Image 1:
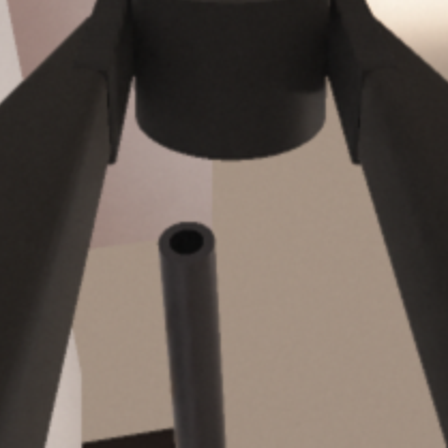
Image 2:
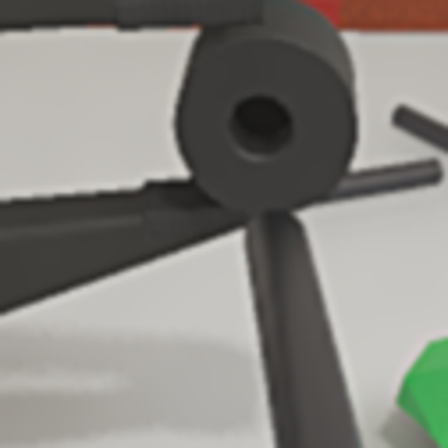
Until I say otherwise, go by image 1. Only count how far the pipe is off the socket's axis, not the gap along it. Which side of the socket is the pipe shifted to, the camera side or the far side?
The far side, 3.2 mm.
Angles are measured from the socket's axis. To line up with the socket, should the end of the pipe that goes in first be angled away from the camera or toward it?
away
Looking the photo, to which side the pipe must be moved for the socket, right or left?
Right
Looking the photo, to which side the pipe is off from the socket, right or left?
Left
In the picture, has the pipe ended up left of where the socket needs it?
Yes
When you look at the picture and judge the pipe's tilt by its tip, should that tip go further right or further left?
The tip should go further right.
